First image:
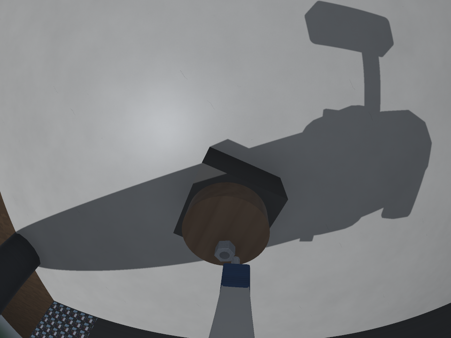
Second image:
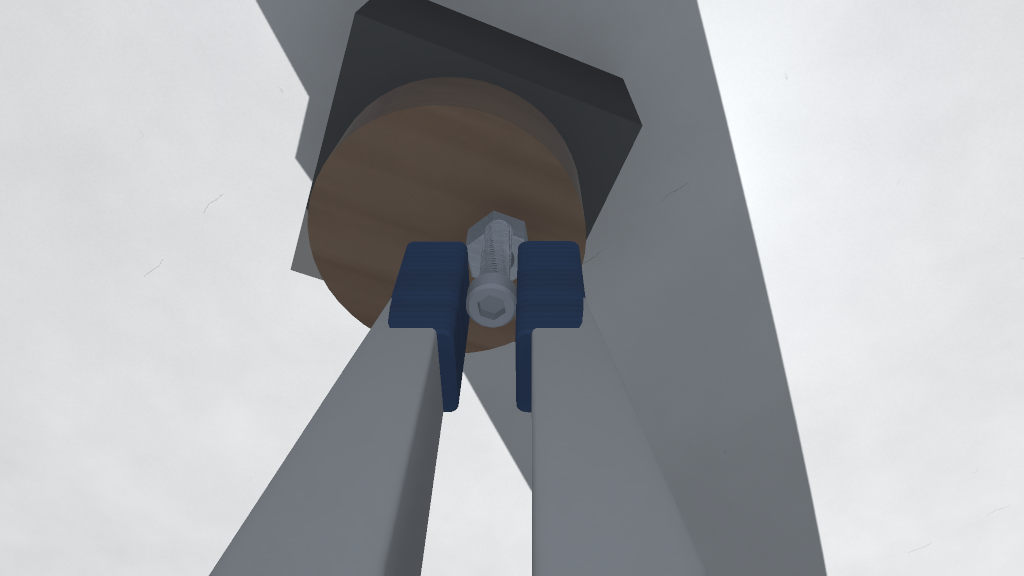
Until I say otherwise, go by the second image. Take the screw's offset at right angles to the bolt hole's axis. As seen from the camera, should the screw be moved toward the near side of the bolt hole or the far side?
far
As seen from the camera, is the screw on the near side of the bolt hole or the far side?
near
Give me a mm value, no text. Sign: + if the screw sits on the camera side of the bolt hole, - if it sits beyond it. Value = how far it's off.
8.2
